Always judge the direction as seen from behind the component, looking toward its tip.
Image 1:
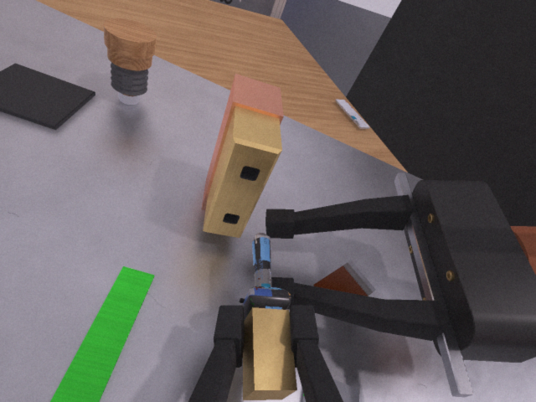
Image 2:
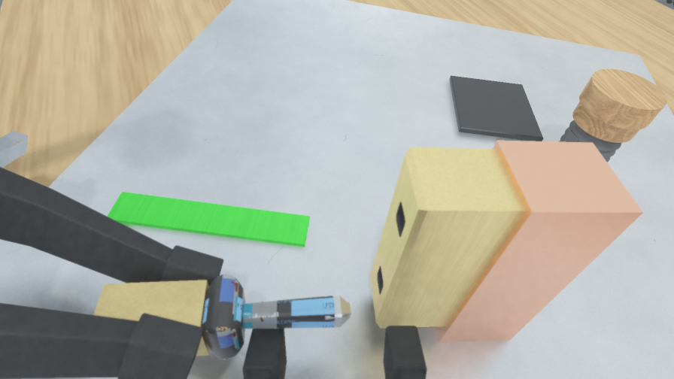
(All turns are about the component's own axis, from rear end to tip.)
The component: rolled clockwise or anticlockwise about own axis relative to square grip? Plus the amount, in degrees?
clockwise, 17°
